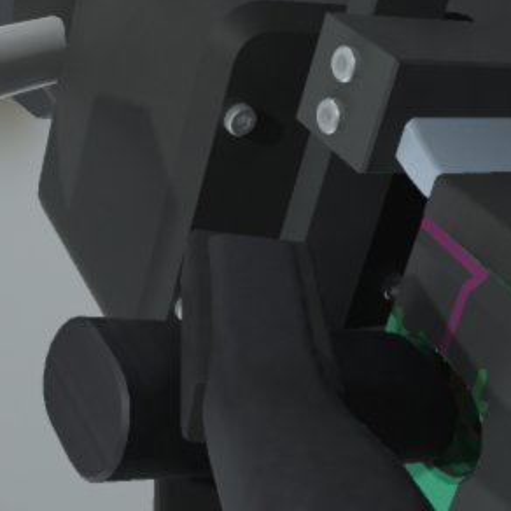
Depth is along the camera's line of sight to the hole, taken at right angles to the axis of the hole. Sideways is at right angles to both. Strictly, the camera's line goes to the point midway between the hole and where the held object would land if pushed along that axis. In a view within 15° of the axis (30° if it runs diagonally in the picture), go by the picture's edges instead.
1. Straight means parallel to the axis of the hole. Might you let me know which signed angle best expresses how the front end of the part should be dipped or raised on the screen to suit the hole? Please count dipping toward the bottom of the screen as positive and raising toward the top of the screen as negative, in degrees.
-4°

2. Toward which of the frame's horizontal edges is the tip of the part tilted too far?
Toward the bottom edge

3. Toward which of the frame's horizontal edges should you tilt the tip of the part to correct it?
Toward the top edge

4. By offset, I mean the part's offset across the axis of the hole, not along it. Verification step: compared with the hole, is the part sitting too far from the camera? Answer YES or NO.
YES

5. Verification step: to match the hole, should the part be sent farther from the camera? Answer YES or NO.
NO

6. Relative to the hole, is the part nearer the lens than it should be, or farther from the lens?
Farther

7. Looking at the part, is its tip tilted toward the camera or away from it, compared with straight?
away

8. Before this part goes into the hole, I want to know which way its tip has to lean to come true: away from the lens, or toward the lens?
Toward the lens

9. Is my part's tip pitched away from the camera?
Yes.

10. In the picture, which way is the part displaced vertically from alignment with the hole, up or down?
Up
